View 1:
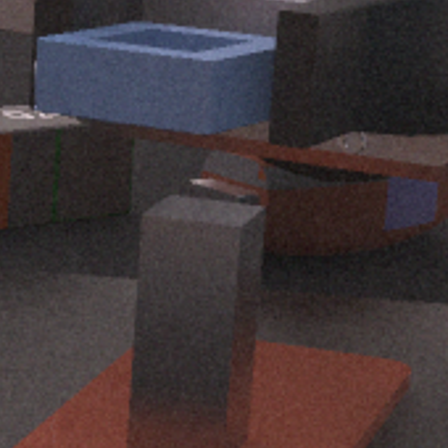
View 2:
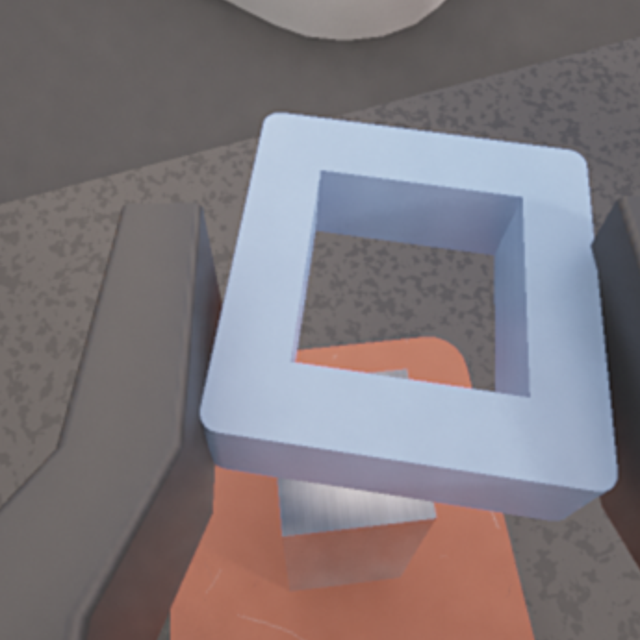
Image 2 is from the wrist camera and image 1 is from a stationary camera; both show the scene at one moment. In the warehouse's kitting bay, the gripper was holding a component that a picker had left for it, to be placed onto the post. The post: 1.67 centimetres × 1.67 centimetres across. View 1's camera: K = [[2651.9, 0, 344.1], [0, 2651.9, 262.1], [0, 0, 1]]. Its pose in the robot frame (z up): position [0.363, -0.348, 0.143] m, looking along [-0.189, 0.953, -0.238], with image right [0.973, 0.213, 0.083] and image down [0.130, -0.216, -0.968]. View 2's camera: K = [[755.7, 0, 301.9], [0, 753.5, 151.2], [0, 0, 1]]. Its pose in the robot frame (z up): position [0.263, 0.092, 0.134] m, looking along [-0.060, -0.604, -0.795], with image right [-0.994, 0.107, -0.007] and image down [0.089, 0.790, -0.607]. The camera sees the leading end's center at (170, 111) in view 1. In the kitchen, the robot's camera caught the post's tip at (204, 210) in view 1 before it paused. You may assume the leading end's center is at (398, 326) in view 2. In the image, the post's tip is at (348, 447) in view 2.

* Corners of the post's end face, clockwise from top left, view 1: (142, 214), (170, 194), (266, 206), (241, 227)
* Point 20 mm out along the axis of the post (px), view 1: (213, 91)
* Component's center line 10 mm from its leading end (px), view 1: (172, 50)
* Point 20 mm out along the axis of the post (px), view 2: (357, 384)
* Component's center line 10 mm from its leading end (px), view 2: (412, 281)
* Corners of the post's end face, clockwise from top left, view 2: (269, 383), (406, 368), (436, 518), (282, 536)
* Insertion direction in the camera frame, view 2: [0.01, 0.61, 0.79]
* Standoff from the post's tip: 17.1 mm
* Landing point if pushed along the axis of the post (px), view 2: (384, 386)
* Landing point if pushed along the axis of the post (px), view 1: (163, 214)

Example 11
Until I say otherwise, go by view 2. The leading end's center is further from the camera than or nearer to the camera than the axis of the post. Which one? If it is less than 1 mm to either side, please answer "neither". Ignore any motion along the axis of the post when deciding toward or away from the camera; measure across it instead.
Further

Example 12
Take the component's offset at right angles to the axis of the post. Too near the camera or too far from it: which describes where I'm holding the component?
Too far from it.

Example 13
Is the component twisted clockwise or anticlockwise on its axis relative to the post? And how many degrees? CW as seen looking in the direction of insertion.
Clockwise, 14.3°

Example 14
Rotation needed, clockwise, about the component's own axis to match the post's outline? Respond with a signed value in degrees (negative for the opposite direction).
-14.3

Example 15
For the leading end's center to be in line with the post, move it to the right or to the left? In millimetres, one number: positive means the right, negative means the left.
-2.8

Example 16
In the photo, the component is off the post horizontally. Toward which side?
The right side

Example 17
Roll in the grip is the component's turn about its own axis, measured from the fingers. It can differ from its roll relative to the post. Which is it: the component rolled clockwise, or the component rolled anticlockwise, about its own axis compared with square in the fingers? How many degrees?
Clockwise, 8.9°
